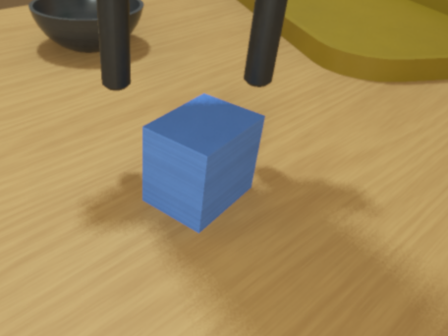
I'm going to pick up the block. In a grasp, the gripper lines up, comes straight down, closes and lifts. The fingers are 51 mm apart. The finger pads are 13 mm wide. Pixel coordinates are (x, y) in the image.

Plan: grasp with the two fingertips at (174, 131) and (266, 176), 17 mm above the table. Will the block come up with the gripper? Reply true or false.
true
